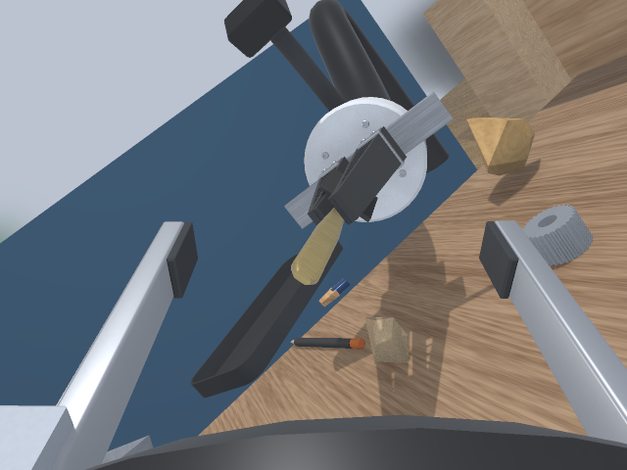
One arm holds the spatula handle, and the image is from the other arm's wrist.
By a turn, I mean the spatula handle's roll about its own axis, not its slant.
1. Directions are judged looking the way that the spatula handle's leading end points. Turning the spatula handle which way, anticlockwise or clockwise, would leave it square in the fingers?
Anticlockwise
